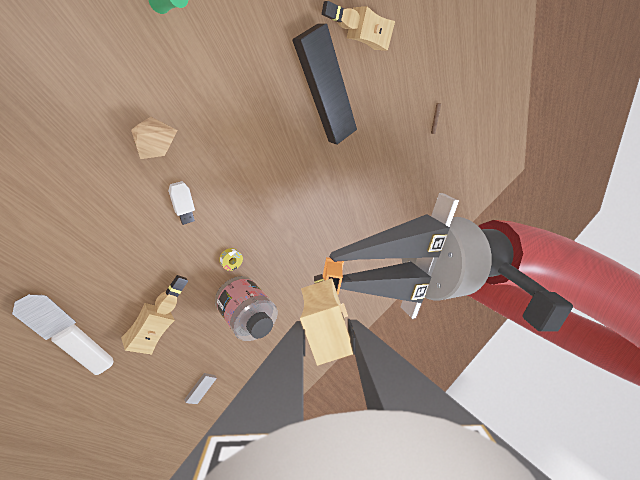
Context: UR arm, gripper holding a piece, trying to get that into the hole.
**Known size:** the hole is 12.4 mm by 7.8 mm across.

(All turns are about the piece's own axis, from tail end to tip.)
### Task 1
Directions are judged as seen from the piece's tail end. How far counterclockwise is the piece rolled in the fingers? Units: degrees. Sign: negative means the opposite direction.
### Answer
18

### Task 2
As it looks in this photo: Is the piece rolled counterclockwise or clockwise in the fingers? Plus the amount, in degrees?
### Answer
18 degrees counterclockwise

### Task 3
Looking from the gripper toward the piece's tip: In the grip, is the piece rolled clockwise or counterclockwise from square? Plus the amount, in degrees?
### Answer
18 degrees counterclockwise

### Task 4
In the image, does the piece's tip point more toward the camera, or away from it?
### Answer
Away
